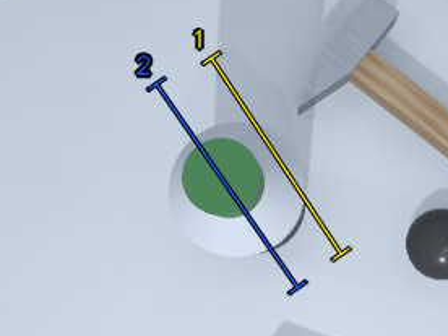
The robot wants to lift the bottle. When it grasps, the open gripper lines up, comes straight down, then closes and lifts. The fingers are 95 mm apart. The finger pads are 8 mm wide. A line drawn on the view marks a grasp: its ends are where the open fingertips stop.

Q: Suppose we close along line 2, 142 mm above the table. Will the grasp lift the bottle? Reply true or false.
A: true
